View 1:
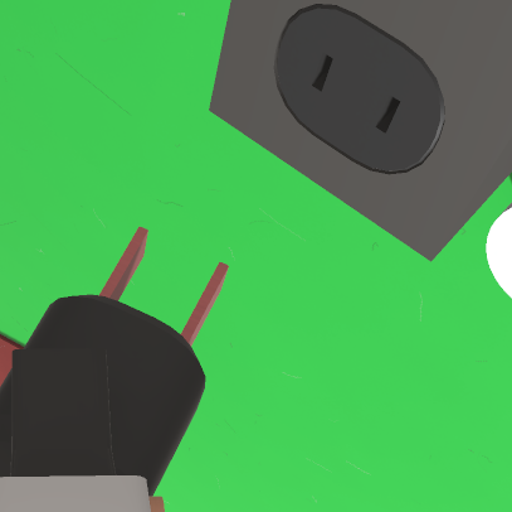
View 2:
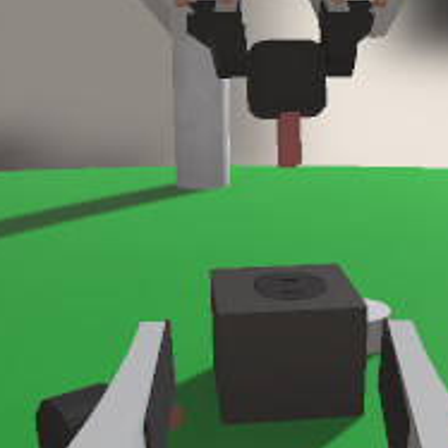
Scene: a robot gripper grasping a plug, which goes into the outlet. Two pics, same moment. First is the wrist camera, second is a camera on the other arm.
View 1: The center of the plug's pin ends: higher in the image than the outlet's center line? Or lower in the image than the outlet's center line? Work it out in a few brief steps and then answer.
Tip at (181, 257), outlet at (354, 93)
Gap along the axis ≈ 42.0 mm
Pushed straight in, it lands at (350, 90)
Its miss has a component of 4.7 px toward the top of the picture
Scale that way ≈ 6.35 px/mm
Offset = 4.7 / 6.35 = 0.7 mm
Final answer: higher

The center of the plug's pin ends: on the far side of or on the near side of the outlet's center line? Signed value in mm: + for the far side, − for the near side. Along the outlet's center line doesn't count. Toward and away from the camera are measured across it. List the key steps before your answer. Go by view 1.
View 1: tip at (181, 257), outlet at (354, 93)
View 2: tip at (290, 166), outlet at (289, 285)
Let g be the gap along the axis, d the offset away from view 1's camera, and s the offset downward in view 1
s ≈ -0.7 mm
In view 1 it looks 30.7 mm out along the axis: 0.73 g + 0.69 d = 30.7
In view 2 it looks 0.1 mm across the axis (right is positive): 0.98 d + 0.2 s = 0.1
Solving: g = 41.8 mm, d = 0.2 mm
Final answer: 0.2

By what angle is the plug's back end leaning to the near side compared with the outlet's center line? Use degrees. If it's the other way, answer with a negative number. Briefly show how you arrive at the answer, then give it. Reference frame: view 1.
If it were straight, the plug would be seen about 60° from end-on
It's seen about 55° from end-on
Its back end leans 60 - 55 = 5° to the near side, so its tip points to the far side
Final answer: 5

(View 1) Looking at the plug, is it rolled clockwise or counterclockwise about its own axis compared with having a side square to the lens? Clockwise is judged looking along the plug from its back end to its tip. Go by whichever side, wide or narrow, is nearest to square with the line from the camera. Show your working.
Across its tip, its midline runs from (137, 237) to (225, 276)
Square to the camera, that would run from (139, 233) to (223, 280)
So it's rolled about 9° counterclockwise
Final answer: counterclockwise

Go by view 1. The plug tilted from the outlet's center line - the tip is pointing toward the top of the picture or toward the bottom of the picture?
up

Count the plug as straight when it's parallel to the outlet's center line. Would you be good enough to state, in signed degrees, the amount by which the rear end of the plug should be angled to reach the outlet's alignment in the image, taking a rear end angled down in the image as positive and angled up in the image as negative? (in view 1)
-14°

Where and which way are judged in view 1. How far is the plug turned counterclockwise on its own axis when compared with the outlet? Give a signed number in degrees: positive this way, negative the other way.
-1
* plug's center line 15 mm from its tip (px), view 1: (137, 336)
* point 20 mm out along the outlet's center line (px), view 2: (289, 229)
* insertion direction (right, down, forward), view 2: [0.01, 0.93, 0.36]
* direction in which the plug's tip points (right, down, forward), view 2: [0.04, 0.99, 0.11]
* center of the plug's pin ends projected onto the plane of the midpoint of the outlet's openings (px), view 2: (290, 286)
